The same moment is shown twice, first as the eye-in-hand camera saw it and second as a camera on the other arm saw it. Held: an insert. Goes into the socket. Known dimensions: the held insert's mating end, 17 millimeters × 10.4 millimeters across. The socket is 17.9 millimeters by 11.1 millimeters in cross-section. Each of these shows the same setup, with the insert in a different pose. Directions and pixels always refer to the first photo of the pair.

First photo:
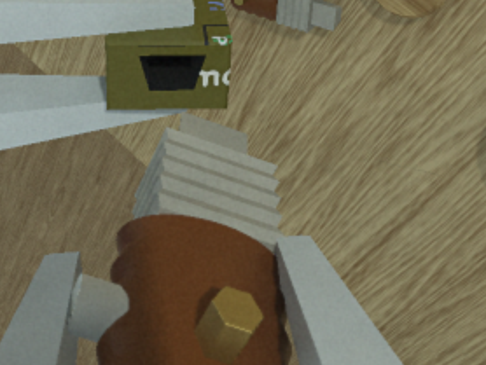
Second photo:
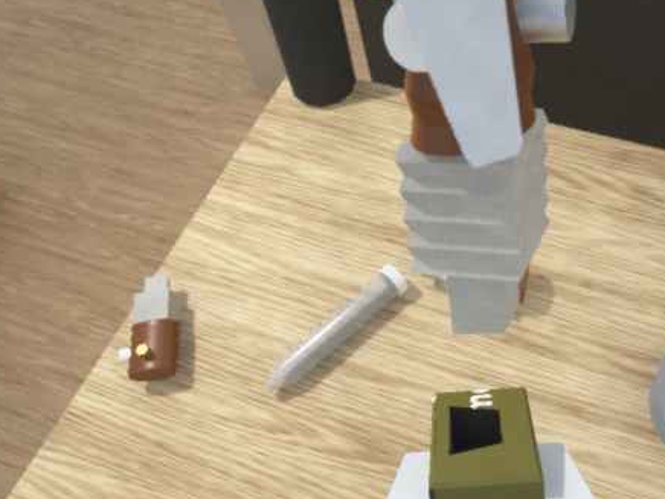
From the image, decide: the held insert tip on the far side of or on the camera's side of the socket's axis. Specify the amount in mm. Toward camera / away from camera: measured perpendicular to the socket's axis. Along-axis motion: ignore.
Far side, 5.6 mm
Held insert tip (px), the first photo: x=206, y=137

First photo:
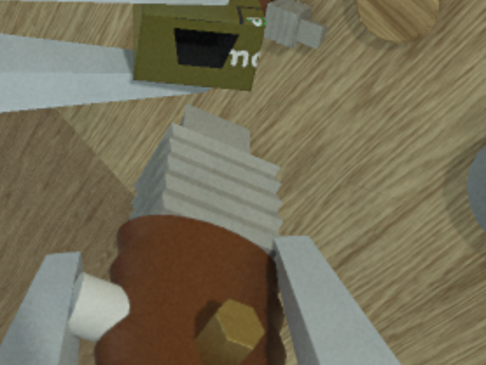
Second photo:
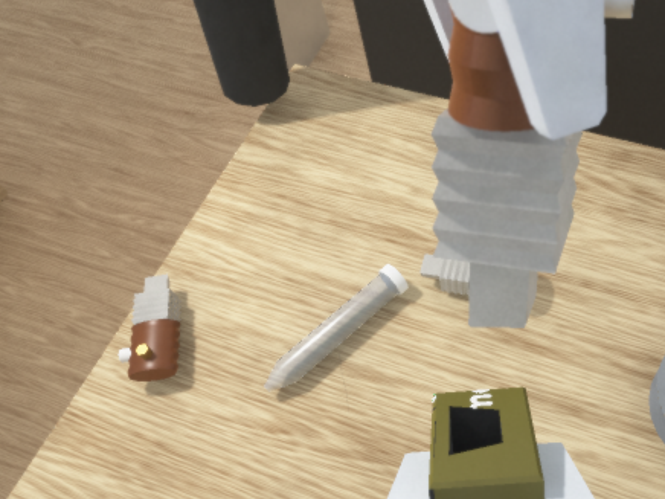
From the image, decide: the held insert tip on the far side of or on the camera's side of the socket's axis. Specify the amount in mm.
Far side, 7.4 mm
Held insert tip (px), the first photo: x=208, y=130
